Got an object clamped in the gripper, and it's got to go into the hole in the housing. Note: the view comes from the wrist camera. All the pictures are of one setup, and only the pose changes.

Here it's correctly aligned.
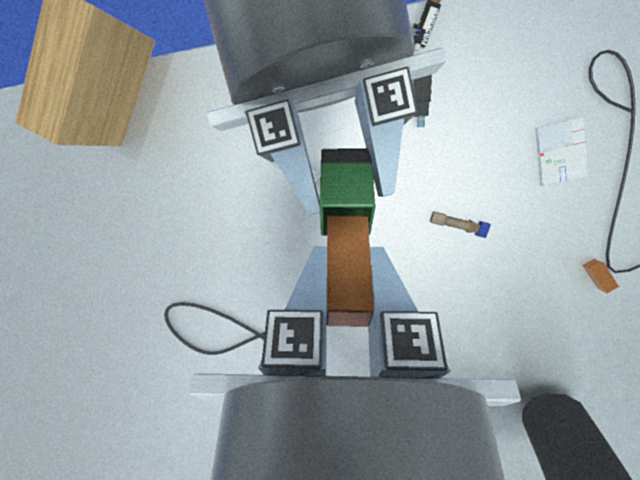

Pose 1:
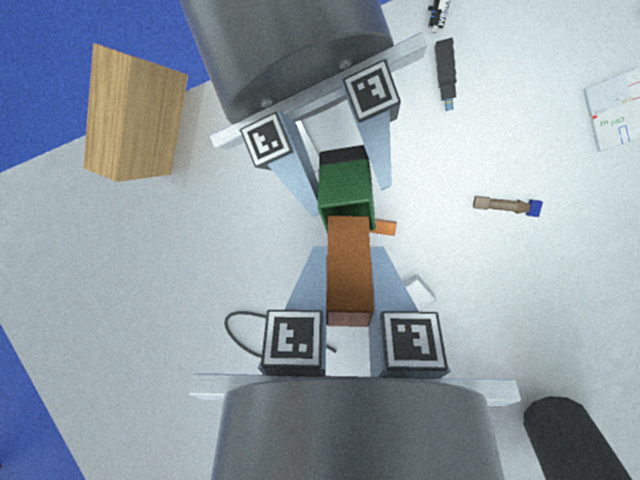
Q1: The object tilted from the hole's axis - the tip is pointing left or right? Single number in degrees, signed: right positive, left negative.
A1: +1
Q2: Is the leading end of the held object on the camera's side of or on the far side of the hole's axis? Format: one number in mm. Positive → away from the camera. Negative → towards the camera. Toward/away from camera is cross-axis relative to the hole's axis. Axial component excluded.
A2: -2.0
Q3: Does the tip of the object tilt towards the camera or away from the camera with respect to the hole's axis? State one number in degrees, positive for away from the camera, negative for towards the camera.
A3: 0
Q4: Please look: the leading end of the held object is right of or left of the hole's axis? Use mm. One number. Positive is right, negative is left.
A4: -0.4
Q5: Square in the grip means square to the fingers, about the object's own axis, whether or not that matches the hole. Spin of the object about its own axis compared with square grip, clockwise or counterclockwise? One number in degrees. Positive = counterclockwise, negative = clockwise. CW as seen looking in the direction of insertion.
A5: 0
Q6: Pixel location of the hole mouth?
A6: (347, 219)
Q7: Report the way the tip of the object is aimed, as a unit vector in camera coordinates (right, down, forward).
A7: [0.03, -0.84, 0.54]

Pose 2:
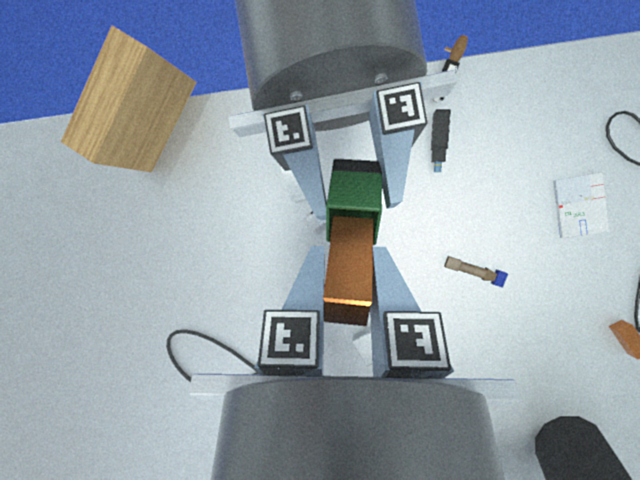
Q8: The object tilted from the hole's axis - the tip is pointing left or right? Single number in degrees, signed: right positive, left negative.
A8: 0
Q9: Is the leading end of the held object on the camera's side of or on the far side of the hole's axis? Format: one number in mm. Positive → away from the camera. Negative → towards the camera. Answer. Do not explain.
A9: +1.4
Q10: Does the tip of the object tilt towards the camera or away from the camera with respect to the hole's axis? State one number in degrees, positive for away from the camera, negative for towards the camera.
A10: 0
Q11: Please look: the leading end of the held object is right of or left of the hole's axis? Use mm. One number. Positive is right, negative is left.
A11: 0.0
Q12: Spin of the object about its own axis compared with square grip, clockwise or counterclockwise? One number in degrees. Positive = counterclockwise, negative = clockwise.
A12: 0
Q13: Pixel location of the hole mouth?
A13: (352, 227)
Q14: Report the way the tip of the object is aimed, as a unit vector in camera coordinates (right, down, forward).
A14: [0.12, -0.74, 0.66]

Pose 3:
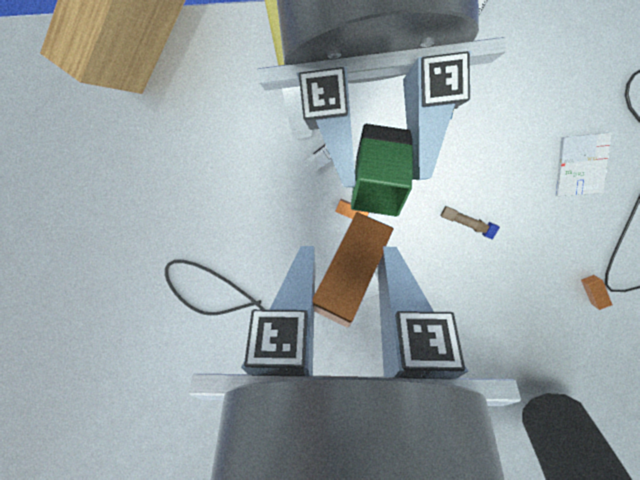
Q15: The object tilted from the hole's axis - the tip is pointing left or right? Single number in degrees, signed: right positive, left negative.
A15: +19
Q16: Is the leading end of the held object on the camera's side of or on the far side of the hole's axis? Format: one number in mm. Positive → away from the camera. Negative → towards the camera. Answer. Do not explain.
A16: +0.3
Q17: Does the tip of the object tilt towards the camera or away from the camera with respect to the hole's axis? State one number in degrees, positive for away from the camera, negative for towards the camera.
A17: -6
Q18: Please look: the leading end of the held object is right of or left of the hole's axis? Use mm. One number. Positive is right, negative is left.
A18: -1.9
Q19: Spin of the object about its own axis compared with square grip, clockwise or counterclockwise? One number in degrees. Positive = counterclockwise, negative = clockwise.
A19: -1
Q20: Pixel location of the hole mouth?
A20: (379, 199)
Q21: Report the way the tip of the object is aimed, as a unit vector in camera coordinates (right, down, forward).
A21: [0.44, -0.84, 0.32]
